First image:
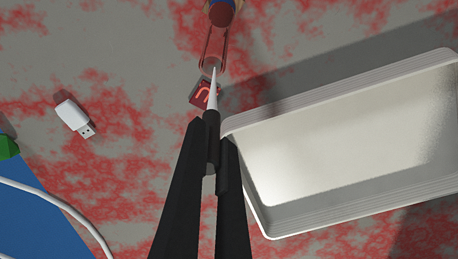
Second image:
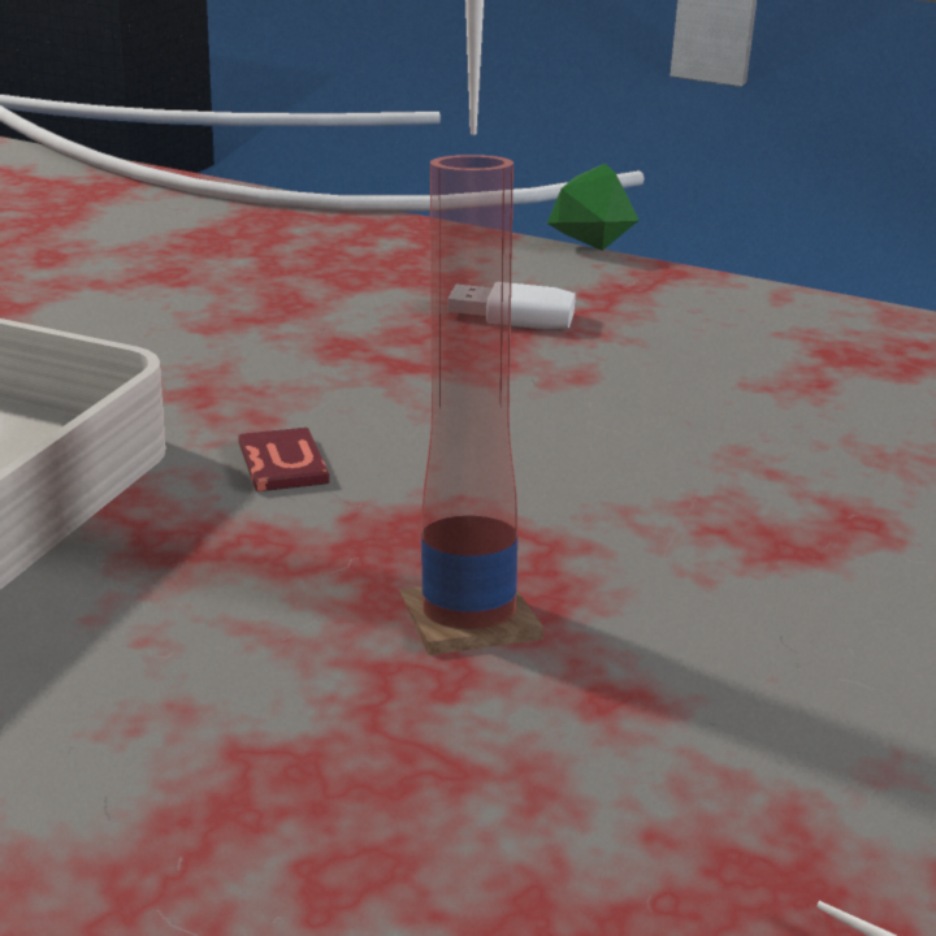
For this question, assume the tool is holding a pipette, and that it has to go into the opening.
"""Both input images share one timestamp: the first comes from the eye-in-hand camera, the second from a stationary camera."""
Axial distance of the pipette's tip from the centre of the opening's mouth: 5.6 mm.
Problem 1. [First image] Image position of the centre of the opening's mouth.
(212,66)

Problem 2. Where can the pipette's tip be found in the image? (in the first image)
(214,67)

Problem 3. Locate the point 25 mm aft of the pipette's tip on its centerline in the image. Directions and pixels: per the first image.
(213,90)

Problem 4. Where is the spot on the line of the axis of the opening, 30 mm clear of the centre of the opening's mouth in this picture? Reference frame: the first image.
(206,95)

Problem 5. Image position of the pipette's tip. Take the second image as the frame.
(473,133)

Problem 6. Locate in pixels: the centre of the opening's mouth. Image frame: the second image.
(471,162)

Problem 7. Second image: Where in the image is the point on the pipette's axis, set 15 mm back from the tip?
(474,47)

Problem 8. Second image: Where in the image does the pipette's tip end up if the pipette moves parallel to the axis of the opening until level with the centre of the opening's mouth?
(473,165)

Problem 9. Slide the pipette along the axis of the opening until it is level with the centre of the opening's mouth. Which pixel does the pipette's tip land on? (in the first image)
(215,62)

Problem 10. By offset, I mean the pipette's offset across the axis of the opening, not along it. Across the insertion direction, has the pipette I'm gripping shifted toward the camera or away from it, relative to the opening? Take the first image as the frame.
It has shifted toward the camera.

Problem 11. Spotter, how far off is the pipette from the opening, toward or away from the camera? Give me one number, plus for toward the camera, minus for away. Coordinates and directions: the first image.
+2.4 mm

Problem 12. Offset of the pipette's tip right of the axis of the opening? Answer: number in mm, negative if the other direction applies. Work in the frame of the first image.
+1.6

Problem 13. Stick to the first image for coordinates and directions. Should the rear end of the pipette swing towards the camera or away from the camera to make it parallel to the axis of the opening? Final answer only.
away

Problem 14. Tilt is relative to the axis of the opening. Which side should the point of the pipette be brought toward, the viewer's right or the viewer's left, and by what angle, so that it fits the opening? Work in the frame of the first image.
The viewer's right, 2°

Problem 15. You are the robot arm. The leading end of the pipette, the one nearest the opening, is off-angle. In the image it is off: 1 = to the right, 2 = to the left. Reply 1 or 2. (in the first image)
2
